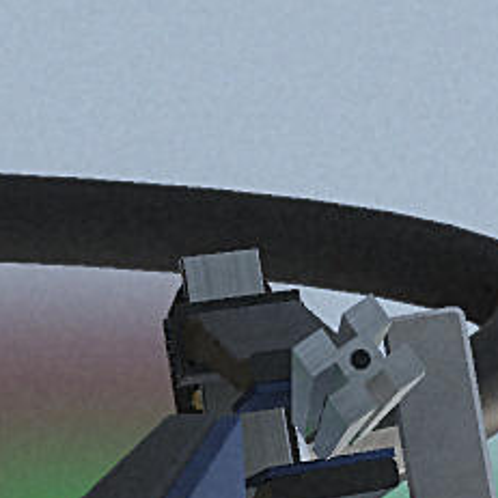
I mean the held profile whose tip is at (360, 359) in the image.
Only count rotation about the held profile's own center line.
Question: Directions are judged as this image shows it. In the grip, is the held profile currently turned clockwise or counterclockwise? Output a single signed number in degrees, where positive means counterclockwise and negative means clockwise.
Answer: 26
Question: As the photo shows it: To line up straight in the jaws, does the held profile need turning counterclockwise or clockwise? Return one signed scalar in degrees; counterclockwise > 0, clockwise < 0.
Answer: -26
